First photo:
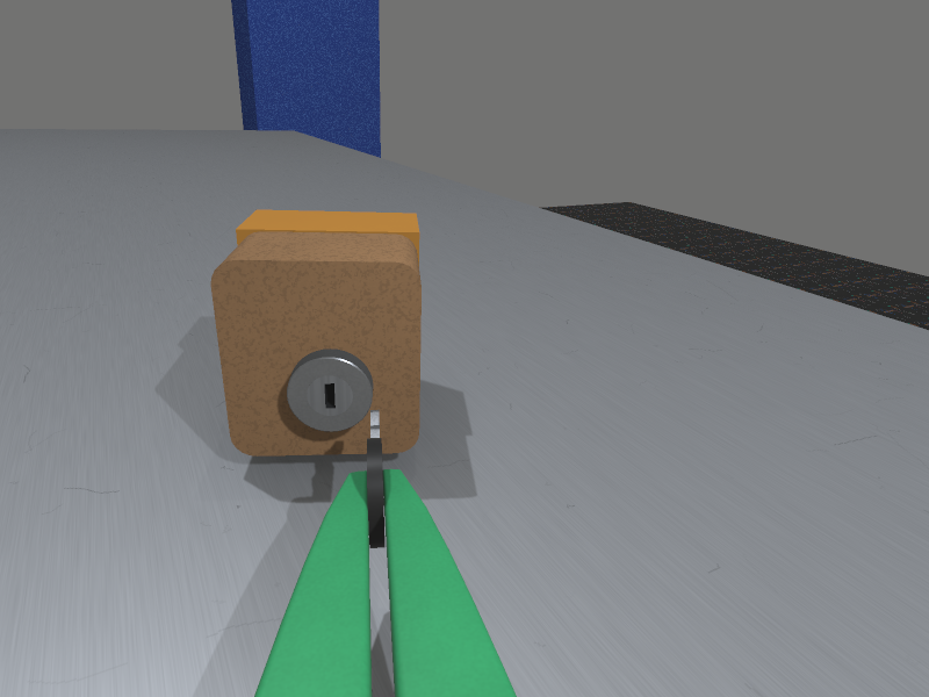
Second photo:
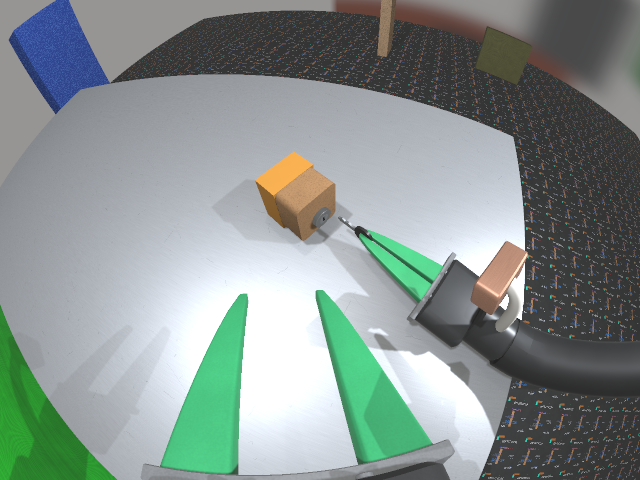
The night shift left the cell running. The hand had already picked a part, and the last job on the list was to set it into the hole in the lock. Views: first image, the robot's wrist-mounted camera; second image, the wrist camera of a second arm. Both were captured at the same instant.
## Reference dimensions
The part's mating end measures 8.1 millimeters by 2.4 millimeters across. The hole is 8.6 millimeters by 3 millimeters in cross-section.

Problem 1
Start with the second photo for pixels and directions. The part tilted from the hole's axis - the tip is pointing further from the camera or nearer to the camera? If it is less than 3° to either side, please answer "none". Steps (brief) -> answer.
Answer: If it were straight, the part would be seen about 69° from end-on
It's seen about 70° from end-on
Its rear end leans 70 - 69 = 1° further from the camera, so its tip points nearer to the camera
Answer: none

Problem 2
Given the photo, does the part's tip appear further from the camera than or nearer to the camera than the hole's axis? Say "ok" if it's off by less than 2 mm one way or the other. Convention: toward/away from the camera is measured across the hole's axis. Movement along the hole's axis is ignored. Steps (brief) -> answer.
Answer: The second photo: tip at (338, 217), hole at (323, 218)
The first photo: tip at (374, 413), hole at (329, 396)
Let g be the gap along the axis, d the offset away from the second photo's camera, and s the offset downward in the second photo
s ≈ -13.0 mm
In the second photo it looks 12.9 mm out along the axis: 0.92 g + 0.39 d + 0.01 s = 12.9
In the first photo it looks 13.8 mm across the axis (right is positive): 0.6 d - 0.8 s = 13.8
Solving: g = 11.8 mm, d = 5.7 mm
Answer: further

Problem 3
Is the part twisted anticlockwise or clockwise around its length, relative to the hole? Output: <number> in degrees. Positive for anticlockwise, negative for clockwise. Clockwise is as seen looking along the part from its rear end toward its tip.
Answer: 1

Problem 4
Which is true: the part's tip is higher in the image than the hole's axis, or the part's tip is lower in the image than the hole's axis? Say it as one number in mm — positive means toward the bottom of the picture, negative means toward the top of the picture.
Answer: -13.0

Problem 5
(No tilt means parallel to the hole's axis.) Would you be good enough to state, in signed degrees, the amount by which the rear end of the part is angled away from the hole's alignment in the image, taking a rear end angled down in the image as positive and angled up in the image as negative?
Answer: -2°

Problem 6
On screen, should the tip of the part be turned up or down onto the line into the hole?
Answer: up

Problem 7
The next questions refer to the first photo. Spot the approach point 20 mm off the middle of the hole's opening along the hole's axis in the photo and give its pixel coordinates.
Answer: (323, 429)

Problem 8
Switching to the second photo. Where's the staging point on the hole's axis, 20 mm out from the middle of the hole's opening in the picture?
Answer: (335, 228)

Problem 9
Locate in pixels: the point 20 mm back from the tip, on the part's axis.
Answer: (351, 226)

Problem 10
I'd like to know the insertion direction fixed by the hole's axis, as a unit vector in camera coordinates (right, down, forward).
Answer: [-0.71, -0.61, 0.35]

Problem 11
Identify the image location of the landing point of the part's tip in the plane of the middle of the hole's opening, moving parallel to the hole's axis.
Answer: (331, 211)

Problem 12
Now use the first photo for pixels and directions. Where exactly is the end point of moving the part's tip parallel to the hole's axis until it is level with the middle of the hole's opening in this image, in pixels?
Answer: (376, 394)
